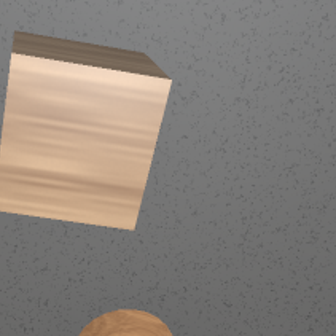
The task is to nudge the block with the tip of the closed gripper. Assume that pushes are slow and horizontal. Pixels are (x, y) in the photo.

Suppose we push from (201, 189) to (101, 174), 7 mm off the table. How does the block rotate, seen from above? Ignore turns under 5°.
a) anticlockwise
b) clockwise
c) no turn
b
